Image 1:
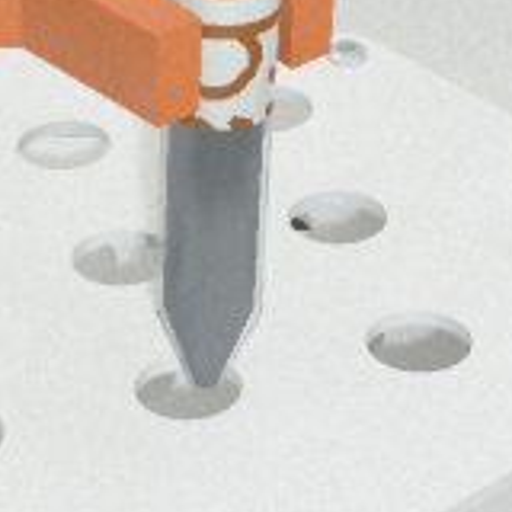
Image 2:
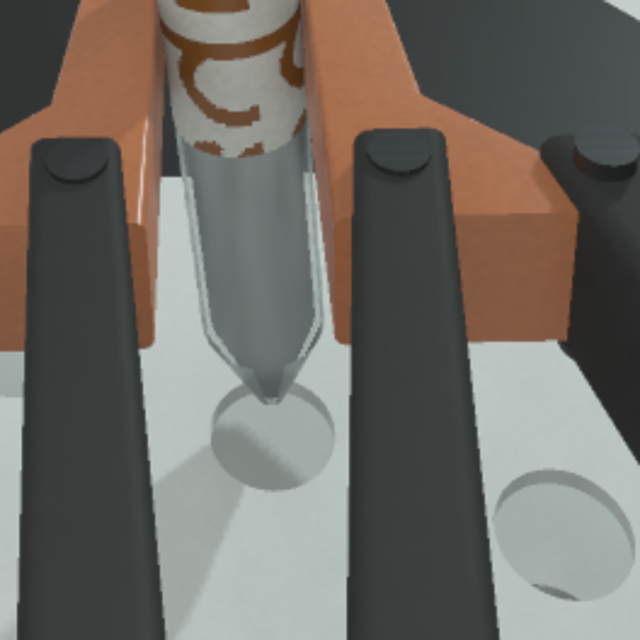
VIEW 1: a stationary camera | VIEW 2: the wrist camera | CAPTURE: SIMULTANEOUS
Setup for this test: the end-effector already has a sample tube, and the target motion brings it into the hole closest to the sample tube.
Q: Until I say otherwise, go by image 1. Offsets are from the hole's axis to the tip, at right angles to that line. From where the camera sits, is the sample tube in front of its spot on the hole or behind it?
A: in front
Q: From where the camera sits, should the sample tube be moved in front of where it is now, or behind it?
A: behind
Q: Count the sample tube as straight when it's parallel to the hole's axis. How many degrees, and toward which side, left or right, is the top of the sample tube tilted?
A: 3 degrees, right
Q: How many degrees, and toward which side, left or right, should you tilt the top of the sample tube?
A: 3 degrees, left
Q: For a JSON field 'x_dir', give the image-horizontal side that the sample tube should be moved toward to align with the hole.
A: left
